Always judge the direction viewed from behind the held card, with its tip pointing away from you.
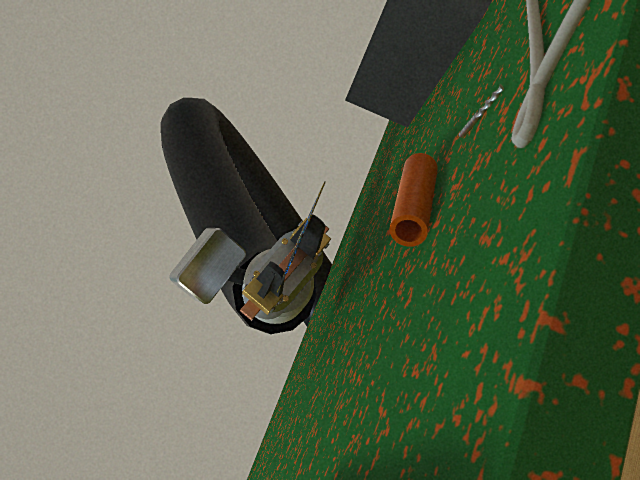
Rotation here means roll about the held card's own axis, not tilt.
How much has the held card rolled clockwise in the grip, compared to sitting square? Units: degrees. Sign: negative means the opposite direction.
17
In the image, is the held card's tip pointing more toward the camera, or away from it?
toward
